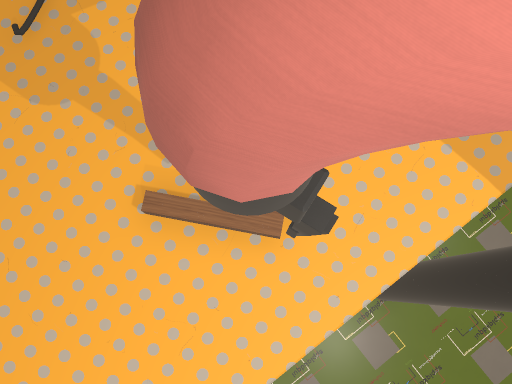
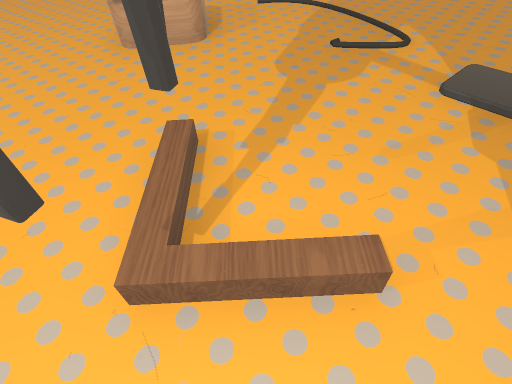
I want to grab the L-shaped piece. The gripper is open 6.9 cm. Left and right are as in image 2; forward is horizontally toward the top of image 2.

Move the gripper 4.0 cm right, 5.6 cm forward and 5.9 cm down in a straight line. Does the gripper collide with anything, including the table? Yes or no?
No
